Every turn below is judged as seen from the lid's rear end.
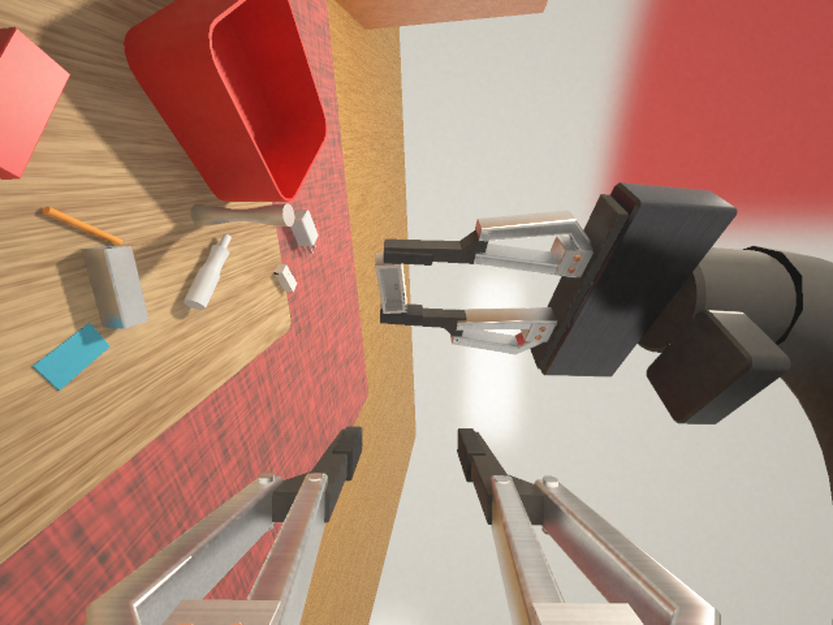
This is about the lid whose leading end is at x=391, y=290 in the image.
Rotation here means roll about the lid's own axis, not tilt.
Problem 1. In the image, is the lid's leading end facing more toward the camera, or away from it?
Toward

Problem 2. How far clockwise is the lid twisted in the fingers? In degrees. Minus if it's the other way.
10
